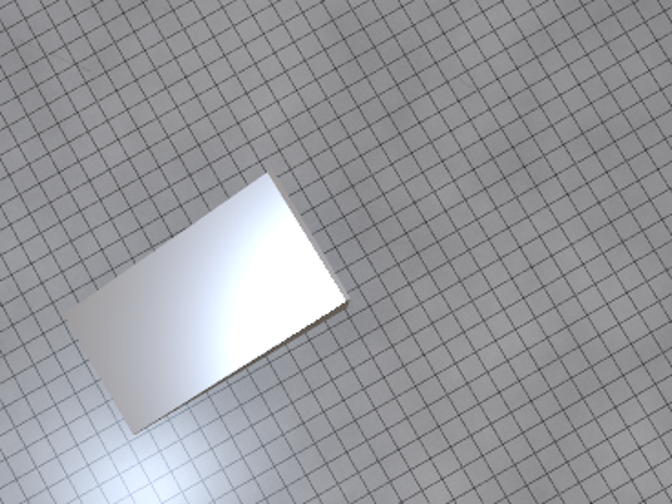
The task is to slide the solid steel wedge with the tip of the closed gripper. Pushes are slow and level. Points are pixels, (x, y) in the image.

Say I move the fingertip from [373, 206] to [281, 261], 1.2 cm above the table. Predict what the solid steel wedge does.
It slides along with almost no turn.
